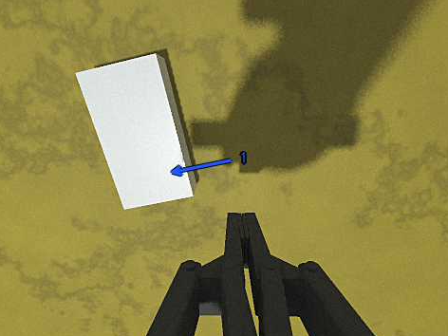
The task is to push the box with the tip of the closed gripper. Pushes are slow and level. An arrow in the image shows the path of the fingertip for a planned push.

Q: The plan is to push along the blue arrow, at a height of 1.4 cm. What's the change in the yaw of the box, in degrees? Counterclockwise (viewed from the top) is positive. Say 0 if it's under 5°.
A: -18
